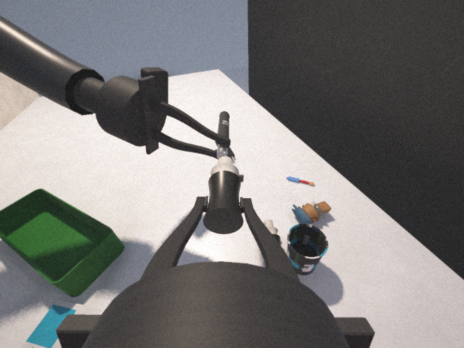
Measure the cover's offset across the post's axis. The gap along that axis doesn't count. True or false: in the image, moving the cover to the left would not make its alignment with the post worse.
True
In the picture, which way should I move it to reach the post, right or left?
left
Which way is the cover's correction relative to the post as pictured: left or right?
Left
